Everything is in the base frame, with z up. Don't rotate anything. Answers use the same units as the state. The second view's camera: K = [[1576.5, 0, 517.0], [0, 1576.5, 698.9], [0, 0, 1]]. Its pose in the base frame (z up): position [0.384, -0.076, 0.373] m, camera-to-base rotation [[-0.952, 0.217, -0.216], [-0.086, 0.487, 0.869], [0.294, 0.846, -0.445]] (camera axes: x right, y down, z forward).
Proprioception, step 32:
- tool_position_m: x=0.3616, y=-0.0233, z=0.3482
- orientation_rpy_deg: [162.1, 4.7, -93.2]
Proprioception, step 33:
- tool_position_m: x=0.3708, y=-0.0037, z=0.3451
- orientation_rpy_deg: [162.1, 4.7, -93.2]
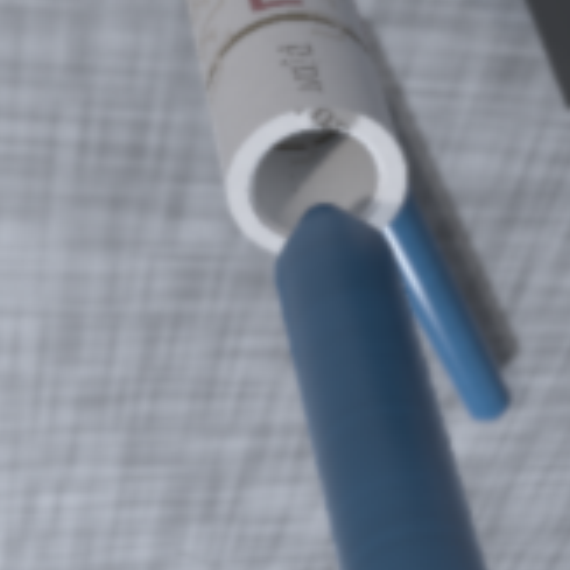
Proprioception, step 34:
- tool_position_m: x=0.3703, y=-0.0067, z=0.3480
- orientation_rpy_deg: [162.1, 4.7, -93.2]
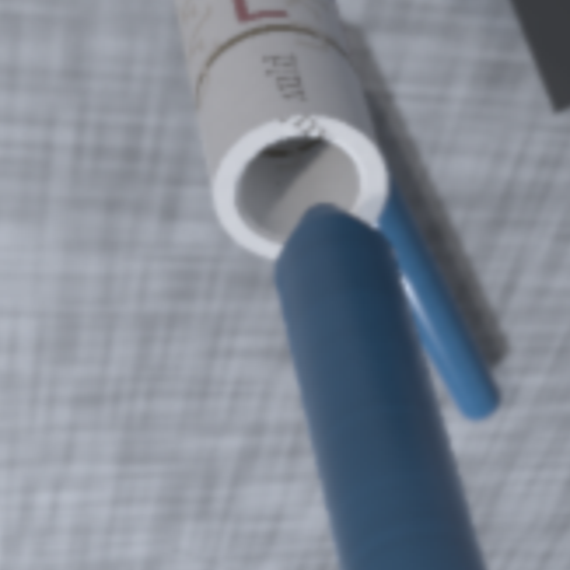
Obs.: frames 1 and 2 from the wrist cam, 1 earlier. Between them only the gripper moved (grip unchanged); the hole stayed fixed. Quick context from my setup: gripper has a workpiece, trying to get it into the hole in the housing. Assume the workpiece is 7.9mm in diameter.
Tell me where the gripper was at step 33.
x=0.3708, y=-0.0037, z=0.3451
